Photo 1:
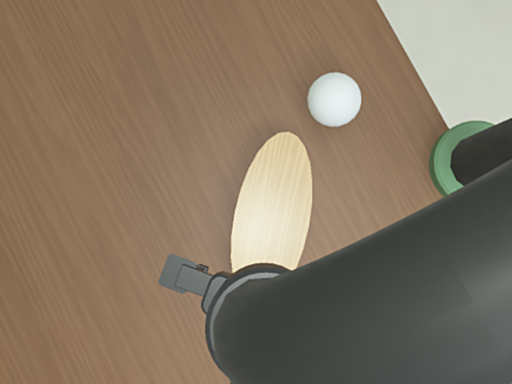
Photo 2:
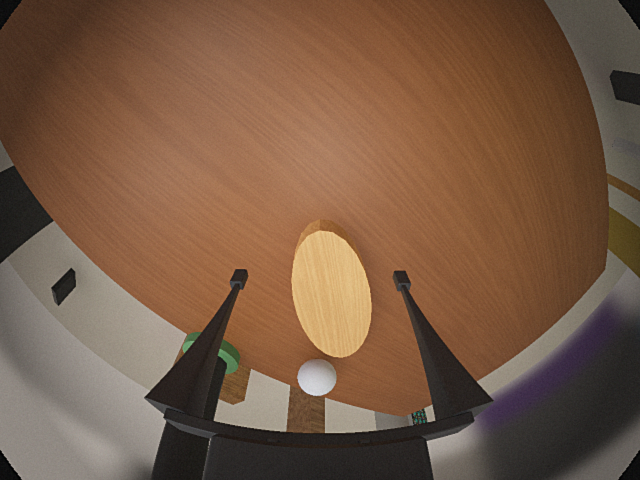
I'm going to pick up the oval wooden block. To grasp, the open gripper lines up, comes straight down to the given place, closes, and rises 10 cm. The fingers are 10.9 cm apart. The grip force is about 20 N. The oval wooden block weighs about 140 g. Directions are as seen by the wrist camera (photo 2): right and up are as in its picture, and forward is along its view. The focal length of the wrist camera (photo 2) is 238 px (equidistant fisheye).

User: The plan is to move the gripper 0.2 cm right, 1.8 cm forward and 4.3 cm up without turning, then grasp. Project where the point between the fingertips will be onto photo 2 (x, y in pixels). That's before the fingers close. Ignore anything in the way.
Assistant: (323, 218)

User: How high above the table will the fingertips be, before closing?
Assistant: 1.3 cm

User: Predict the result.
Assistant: The fingers miss it, and close on air.
